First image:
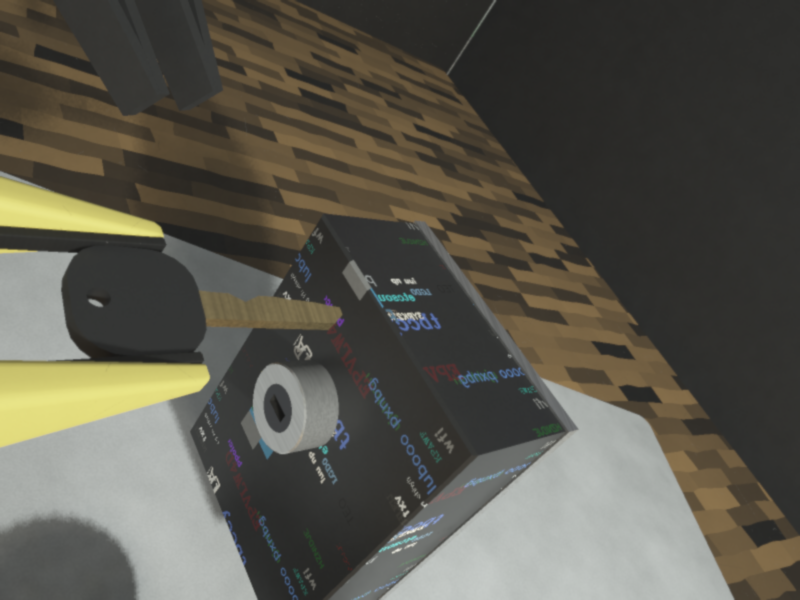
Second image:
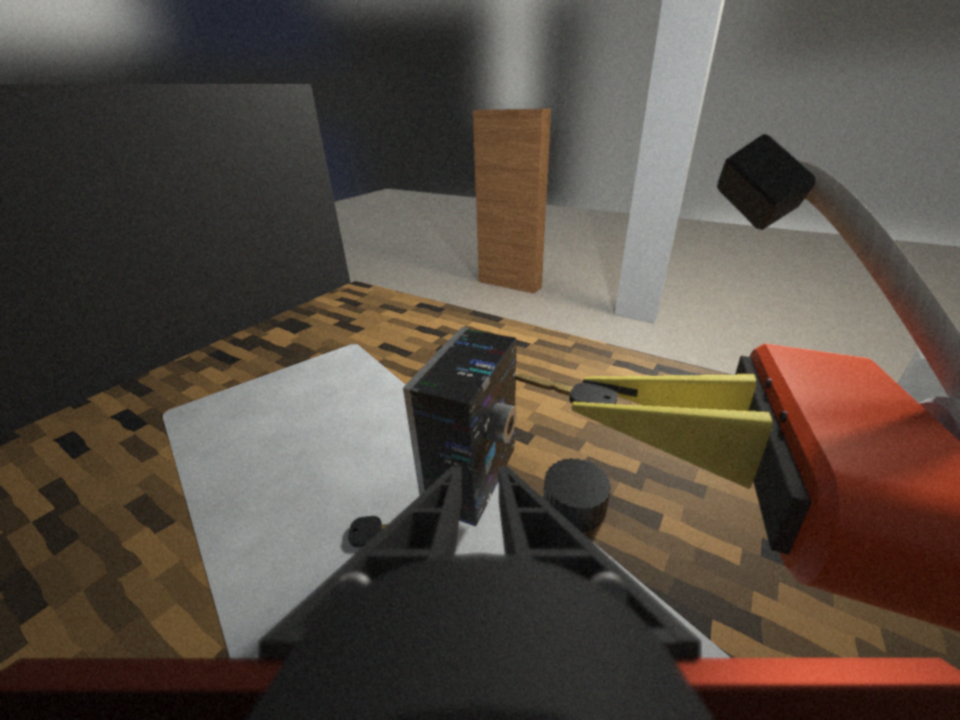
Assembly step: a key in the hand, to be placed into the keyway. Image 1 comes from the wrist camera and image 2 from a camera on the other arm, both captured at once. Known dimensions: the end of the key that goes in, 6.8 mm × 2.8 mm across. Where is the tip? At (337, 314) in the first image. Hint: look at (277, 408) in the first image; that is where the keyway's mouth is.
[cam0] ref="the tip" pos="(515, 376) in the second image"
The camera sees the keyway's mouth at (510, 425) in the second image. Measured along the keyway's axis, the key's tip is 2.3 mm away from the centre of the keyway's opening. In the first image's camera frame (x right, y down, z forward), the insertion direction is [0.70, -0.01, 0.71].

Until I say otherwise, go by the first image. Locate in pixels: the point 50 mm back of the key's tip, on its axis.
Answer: (111, 303)
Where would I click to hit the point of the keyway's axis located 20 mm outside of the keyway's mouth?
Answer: (207, 418)
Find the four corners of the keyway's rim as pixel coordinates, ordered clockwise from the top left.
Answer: (274, 393), (285, 415), (280, 422), (269, 400)
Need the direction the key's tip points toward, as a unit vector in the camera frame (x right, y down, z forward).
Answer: [0.74, 0.05, 0.67]
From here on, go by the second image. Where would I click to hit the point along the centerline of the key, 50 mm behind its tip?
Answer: (601, 399)
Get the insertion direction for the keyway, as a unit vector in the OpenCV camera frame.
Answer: [-0.92, -0.18, 0.34]
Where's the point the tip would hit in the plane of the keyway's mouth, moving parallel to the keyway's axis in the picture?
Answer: (511, 375)
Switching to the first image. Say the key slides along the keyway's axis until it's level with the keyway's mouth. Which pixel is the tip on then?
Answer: (345, 314)
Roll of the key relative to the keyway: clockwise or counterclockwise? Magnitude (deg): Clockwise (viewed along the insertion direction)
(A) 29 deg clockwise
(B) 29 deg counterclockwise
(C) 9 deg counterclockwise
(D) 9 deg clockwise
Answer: D
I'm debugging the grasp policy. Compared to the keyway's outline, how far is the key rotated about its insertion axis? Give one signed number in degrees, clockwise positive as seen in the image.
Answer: 9°
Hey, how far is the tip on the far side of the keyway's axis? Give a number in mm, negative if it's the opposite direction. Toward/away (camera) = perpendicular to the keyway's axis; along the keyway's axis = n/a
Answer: -30
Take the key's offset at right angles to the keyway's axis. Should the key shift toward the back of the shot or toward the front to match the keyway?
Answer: Toward the back
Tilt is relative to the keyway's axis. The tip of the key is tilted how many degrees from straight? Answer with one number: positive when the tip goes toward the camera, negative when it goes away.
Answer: +3°
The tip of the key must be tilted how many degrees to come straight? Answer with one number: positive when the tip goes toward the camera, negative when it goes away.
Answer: -3°
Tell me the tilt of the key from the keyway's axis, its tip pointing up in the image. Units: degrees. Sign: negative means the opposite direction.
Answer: -4
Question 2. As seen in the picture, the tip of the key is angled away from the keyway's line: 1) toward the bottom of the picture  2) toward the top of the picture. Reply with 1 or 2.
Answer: 1
